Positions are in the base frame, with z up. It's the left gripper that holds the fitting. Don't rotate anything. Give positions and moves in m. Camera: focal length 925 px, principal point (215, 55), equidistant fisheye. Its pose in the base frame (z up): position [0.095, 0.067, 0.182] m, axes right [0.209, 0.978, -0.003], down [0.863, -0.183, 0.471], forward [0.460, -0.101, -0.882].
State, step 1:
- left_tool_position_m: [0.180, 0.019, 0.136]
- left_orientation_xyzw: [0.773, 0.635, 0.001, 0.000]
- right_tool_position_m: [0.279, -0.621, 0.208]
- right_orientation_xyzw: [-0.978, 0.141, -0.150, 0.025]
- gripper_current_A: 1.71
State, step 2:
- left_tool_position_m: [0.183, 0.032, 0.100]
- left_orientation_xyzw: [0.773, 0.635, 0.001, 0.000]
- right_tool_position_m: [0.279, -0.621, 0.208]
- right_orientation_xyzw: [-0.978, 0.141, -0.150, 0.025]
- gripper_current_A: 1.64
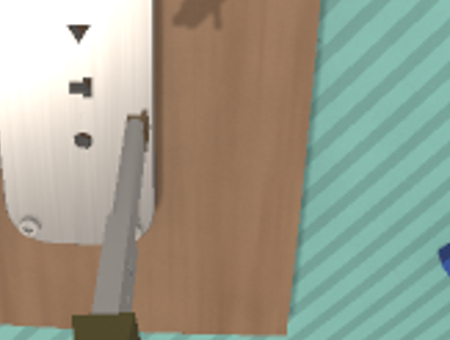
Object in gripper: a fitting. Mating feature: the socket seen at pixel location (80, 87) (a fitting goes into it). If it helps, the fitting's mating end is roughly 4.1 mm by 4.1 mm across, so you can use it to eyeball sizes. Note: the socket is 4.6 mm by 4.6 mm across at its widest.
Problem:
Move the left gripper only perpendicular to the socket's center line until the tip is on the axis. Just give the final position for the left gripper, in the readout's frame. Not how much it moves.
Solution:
[0.185, 0.017, 0.100]

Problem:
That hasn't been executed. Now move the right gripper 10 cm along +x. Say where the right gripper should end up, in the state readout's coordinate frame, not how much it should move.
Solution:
[0.379, -0.621, 0.208]
